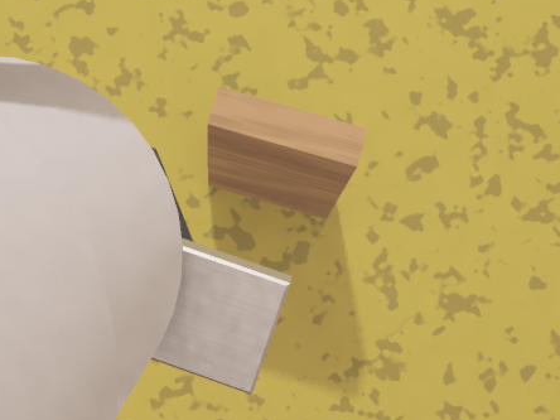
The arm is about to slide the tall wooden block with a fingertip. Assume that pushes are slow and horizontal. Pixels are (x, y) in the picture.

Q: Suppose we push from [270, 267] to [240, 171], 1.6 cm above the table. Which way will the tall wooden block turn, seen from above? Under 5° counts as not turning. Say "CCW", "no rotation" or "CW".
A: CW
